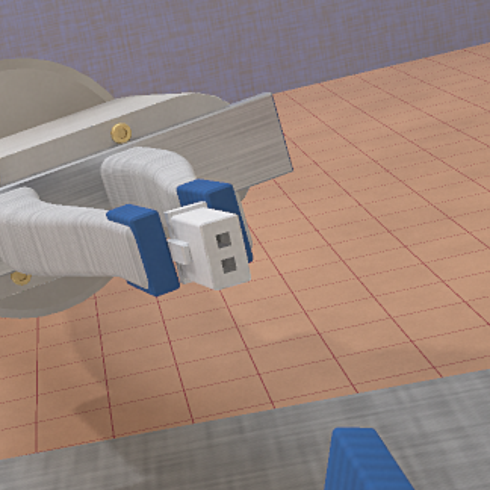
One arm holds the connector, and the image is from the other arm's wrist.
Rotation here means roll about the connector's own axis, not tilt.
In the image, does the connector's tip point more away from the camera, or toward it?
toward
